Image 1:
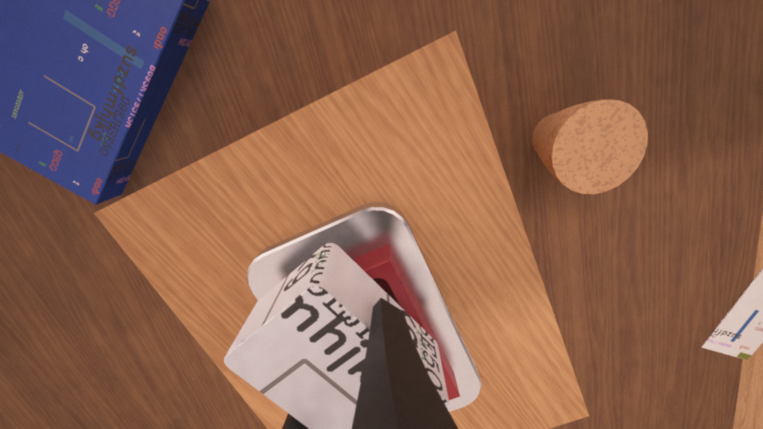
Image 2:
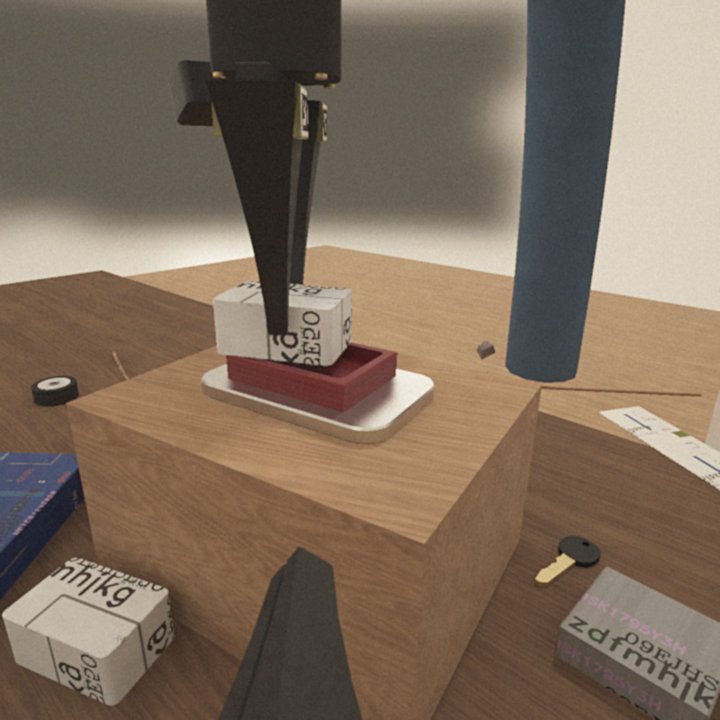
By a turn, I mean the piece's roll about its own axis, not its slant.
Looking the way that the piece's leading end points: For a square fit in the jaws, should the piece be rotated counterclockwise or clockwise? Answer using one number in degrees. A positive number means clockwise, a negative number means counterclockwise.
-12
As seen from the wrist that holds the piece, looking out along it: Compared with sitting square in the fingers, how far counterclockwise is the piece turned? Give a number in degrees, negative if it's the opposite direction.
-12
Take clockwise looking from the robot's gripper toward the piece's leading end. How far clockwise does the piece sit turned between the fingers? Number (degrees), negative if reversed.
12
